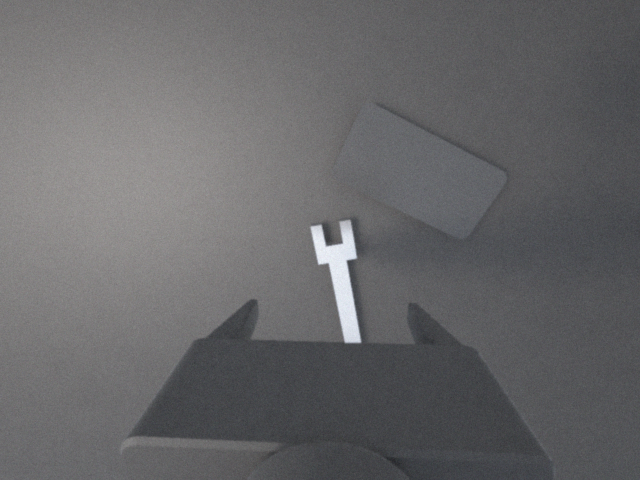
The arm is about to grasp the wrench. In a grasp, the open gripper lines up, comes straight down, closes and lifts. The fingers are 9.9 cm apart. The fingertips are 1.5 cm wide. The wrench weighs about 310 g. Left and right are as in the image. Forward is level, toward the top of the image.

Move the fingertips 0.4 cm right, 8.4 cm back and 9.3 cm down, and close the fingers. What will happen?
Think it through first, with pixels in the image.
Open fingertips: [290, 324] and [381, 327]
Their height above the table: 0.6 cm
Way in: clear.
The fingers overlap it by 0.4 cm from their tips.
Width at the pads: 1.7 cm
Once gripped, the pads press on it head-on.
Weight: about 310 g
Center of mass: [346, 305], 2.6 cm horizontally from the middle of where it's gripped
The pads can hold that.
Answer: It's held firmly, and lifts cleanly.

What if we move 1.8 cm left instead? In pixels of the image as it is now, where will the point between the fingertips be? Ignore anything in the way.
[304, 309]

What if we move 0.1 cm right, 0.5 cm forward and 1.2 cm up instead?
[333, 313]
